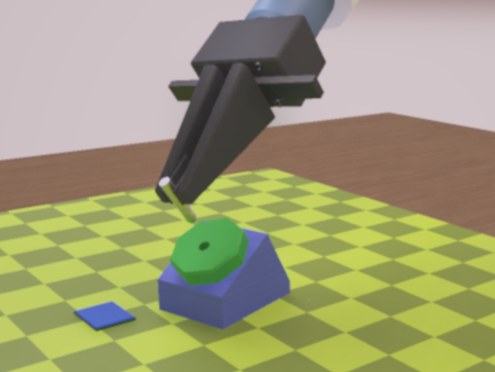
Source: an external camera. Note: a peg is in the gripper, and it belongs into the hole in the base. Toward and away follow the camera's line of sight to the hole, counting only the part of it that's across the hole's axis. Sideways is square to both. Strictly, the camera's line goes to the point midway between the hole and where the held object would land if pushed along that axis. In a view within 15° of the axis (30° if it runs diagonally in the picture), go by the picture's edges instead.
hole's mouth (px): (203, 246)
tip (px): (193, 221)
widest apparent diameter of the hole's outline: 12 px
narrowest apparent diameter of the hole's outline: 8 px
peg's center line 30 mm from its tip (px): (164, 182)
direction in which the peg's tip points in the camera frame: [0.35, 0.66, 0.66]
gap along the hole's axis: 15 mm
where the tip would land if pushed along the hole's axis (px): (204, 240)
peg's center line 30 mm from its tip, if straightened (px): (169, 179)

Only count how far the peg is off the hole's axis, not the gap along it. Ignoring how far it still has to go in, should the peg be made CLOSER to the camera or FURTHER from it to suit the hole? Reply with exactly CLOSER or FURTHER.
CLOSER

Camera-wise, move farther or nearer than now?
Nearer

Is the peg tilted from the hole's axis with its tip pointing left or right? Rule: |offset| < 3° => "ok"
right

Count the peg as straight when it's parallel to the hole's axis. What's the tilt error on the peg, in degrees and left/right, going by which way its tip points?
6° right
